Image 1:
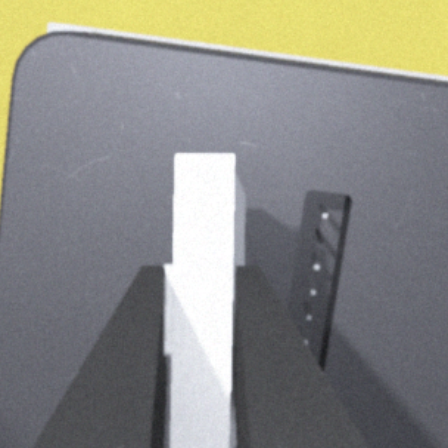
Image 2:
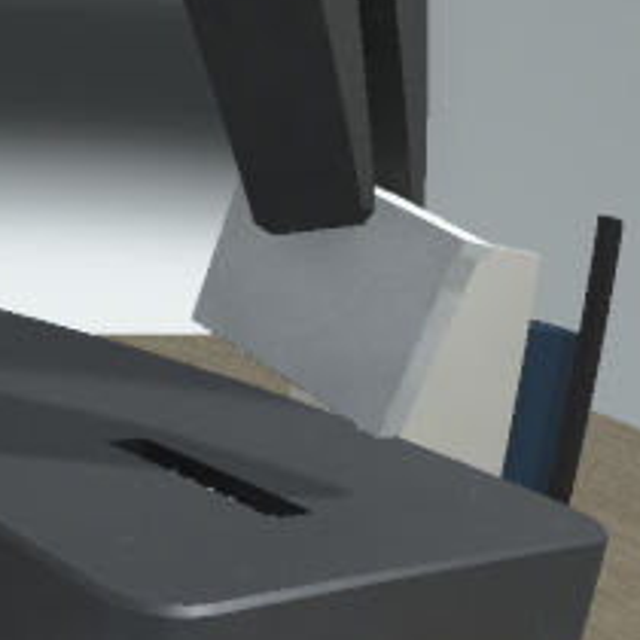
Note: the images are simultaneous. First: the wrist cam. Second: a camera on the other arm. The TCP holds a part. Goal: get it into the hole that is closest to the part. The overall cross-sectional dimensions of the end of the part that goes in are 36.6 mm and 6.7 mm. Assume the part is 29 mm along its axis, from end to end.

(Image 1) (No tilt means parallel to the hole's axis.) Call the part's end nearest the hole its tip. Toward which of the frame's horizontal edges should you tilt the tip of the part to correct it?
Toward the top edge
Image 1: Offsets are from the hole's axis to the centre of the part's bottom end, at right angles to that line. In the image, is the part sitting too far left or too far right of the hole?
Left
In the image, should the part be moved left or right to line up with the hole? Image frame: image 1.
Right
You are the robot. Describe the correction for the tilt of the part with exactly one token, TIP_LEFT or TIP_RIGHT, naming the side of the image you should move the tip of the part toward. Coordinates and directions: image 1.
TIP_LEFT
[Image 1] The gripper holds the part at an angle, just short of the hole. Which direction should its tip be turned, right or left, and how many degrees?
Left, 3 degrees
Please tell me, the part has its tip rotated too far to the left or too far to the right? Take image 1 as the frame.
Too far to the right.
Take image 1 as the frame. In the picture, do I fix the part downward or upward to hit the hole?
Fix it downward in the picture.
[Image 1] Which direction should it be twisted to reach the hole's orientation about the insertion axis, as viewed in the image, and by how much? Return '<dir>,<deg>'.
clockwise,8
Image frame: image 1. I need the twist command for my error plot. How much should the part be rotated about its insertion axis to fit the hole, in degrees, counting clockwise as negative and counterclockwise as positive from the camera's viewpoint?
-8°
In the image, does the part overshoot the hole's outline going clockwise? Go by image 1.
No.
